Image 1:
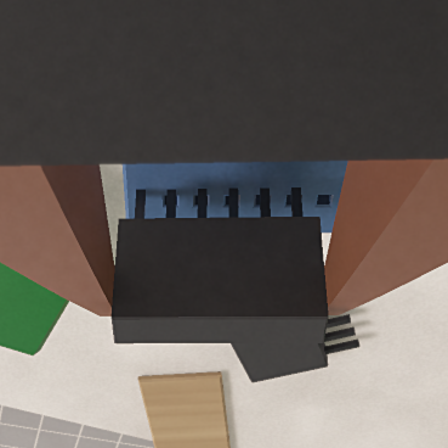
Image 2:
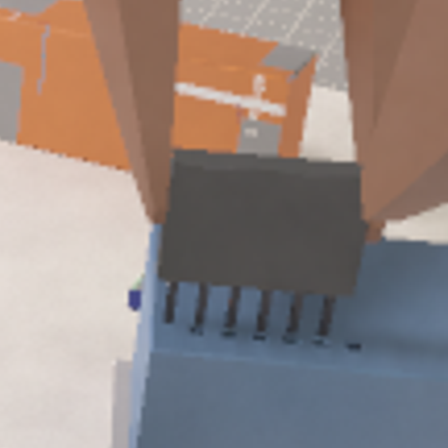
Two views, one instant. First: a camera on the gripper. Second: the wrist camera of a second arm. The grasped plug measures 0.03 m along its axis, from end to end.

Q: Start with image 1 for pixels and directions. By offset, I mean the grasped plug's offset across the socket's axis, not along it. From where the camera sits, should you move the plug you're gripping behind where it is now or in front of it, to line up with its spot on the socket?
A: Behind
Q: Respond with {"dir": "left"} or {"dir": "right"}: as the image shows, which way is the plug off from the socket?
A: {"dir": "left"}
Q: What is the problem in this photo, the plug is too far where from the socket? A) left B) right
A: A
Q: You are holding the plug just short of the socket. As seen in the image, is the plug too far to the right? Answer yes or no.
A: No
